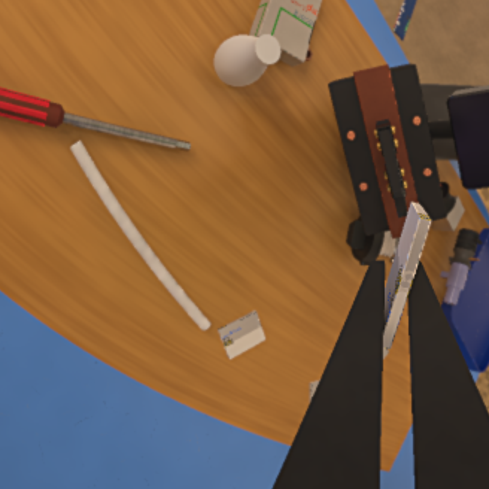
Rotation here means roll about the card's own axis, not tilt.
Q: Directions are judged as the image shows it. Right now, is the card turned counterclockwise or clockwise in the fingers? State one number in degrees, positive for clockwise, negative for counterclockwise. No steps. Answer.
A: 16
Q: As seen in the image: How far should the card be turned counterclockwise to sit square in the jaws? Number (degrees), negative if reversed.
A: 16
